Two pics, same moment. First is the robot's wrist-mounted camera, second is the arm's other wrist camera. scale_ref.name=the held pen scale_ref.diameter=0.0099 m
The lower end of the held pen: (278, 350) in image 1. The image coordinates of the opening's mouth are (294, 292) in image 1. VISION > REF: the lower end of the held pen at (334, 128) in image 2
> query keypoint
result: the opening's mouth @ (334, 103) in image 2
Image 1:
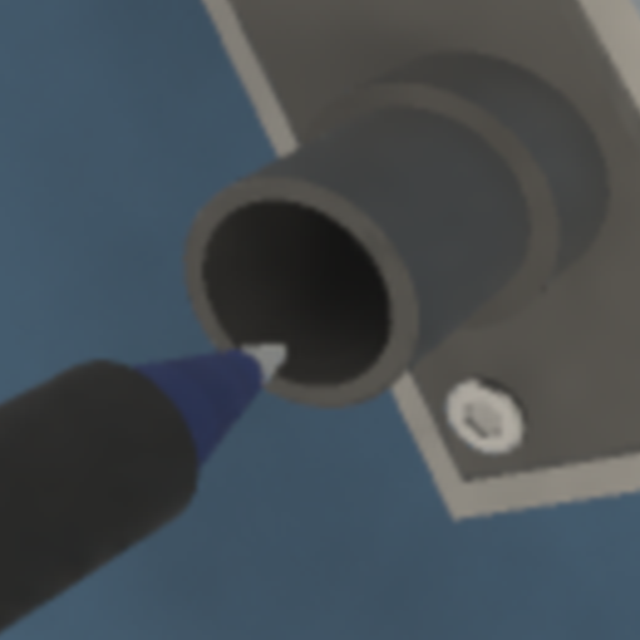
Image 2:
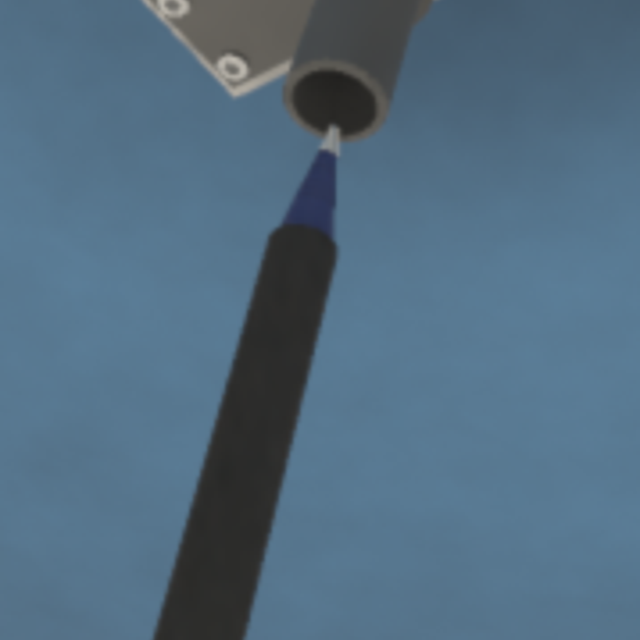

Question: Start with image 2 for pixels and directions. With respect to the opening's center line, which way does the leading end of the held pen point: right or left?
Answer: Left
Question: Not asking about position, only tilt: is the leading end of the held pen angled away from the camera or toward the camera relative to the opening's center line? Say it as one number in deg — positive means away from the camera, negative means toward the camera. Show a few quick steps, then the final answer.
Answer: If it were straight, the held pen would be seen about 44° from end-on
It's seen about 48° from end-on
Its back end leans 48 - 44 = 4° away from the camera, so its leading end points toward the camera
So: -4
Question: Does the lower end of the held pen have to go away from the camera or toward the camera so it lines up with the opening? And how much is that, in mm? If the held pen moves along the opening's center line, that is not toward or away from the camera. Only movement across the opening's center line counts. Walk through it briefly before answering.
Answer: Image 2: leading end at (334, 128), opening at (334, 103)
Image 1: leading end at (278, 350), opening at (294, 292)
Let g be the gap along the axis, d the offset away from image 2's camera, and s the offset to the right in image 2
s ≈ 1.2 mm
In image 2 it looks 3.5 mm out along the axis: 0.68 g + 0.73 d = 3.5
In image 1 it looks 2.4 mm across the axis (down is positive): -0.93 d + 0.36 s = 2.4
Solving: g = 7.4 mm, d = -2.1 mm
So: Away, 2.1 mm
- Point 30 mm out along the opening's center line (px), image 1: (125, 408)
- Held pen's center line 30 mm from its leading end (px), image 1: (62, 476)
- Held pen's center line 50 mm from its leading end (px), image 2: (258, 415)
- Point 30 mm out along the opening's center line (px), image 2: (287, 244)
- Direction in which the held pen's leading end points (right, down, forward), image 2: [0.21, -0.74, 0.64]
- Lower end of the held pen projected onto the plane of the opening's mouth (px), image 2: (344, 96)
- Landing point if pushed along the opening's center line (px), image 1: (315, 324)
